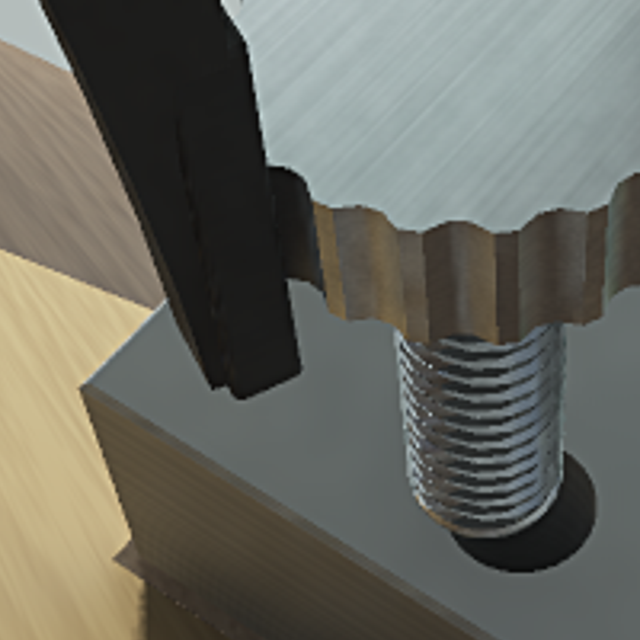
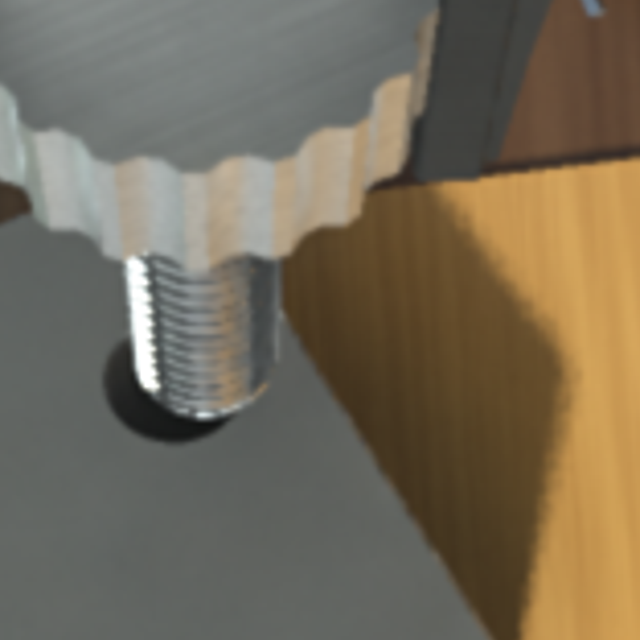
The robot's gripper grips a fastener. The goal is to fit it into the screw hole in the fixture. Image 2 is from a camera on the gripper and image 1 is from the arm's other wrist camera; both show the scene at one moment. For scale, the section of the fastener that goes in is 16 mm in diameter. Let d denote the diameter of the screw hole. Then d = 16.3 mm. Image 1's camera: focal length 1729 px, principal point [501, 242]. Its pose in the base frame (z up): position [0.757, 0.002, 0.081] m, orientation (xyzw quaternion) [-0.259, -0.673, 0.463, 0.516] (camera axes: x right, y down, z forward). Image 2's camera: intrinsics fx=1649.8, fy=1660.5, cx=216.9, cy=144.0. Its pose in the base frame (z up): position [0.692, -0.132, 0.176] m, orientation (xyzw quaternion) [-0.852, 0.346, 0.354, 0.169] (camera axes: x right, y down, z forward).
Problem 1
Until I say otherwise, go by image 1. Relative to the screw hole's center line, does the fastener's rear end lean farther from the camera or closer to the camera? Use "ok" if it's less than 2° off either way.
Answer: ok
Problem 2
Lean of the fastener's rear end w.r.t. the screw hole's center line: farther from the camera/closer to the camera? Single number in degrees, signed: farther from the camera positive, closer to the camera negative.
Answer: 1
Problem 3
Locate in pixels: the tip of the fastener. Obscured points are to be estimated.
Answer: [485, 474]
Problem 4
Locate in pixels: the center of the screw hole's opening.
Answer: [520, 504]
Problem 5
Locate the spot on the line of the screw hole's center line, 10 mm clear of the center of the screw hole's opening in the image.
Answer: [520, 454]
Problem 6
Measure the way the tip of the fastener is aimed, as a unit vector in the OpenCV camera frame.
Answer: [0.01, 0.64, 0.77]
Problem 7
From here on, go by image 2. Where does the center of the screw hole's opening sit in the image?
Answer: [175, 377]
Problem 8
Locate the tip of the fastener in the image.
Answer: [206, 353]
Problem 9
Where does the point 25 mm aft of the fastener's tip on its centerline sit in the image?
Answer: [202, 226]
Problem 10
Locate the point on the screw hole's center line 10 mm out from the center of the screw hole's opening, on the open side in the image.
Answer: [173, 331]
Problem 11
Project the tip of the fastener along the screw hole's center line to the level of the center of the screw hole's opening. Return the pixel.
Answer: [206, 386]
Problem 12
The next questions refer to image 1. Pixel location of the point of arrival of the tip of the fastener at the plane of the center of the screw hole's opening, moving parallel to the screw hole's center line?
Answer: [486, 509]
